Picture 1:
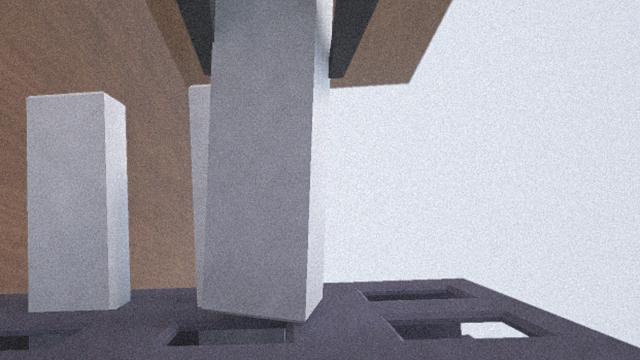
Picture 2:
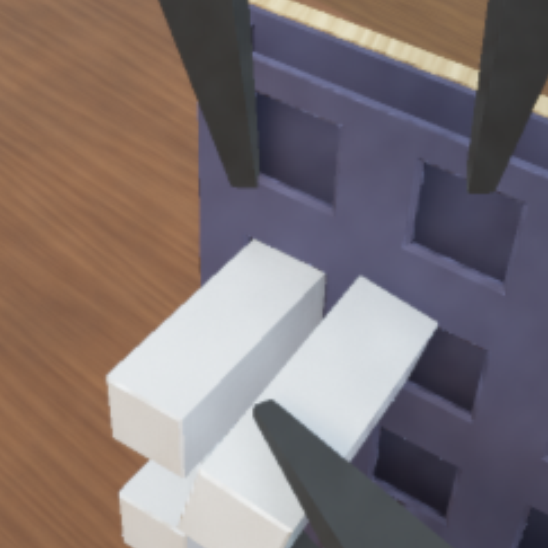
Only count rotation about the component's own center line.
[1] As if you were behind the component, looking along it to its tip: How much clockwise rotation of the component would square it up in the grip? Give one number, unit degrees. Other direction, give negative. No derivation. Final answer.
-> -13.6
